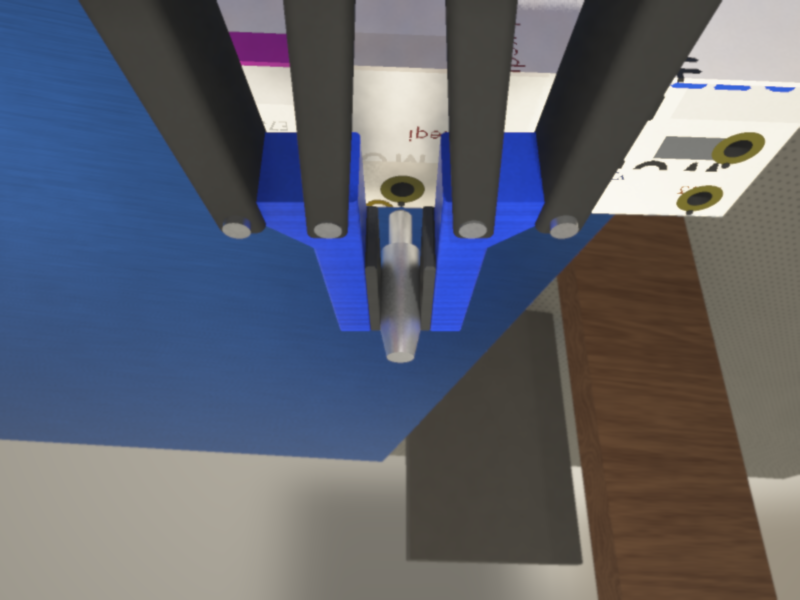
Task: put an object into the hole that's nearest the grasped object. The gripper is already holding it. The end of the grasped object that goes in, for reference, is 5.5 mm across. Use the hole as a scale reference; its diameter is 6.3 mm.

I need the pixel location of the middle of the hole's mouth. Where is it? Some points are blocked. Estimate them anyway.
[402, 189]
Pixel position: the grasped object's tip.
[400, 214]
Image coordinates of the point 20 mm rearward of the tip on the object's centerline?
[400, 285]
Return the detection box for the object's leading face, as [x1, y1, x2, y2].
[392, 210, 408, 219]
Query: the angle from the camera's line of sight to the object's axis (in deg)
54.9
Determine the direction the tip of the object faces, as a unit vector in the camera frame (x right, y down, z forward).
[0.00, -0.89, 0.46]
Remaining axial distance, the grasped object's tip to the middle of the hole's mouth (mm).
10 mm
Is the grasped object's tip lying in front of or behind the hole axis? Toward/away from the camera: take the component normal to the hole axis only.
In front
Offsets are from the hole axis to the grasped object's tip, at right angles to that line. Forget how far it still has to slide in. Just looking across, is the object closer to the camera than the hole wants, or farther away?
closer
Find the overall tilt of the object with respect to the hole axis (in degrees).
0.0
